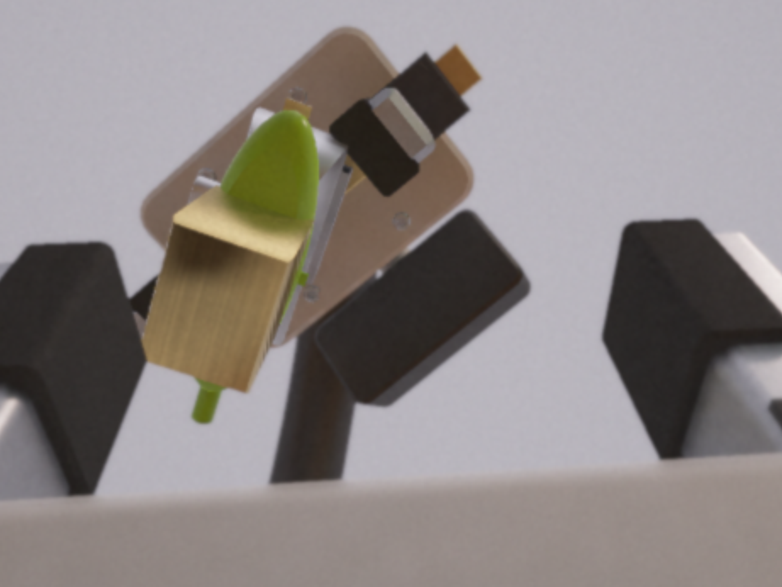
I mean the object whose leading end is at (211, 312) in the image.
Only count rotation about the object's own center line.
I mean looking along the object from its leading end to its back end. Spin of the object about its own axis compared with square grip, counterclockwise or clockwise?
Counterclockwise
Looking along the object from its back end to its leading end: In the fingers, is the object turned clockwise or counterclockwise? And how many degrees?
Clockwise, 30°
